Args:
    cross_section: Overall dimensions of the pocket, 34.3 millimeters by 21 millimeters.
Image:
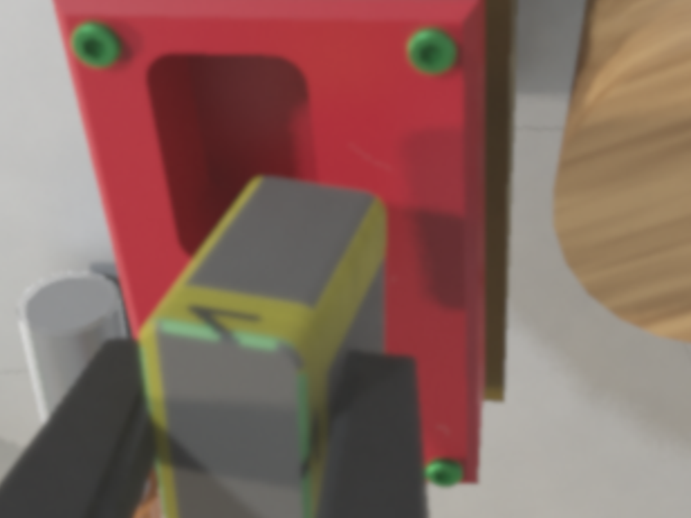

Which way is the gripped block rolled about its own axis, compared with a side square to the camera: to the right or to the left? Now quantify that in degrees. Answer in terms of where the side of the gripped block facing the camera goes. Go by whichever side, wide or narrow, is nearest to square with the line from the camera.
25 degrees left

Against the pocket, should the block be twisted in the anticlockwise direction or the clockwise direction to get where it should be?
anticlockwise

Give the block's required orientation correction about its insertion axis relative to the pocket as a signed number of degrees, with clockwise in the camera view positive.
-2°

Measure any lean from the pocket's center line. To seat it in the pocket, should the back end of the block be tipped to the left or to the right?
right

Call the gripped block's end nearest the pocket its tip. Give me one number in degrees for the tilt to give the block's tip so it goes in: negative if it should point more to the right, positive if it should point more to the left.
+10°

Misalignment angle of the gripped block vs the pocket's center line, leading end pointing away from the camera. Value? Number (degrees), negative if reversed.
2

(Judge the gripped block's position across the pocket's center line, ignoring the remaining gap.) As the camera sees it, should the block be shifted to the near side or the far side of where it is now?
the near side

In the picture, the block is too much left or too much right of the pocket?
Too much right

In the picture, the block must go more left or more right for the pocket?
More left

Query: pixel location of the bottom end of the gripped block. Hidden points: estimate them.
(320, 283)

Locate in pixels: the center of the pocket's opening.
(239, 166)

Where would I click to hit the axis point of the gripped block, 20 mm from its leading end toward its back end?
(266, 379)

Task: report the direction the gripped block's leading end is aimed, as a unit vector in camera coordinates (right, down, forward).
[0.20, -0.51, 0.83]

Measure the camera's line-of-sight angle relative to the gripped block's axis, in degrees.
39

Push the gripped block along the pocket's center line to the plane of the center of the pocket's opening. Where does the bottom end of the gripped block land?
(333, 228)

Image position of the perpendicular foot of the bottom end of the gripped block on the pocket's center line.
(219, 220)
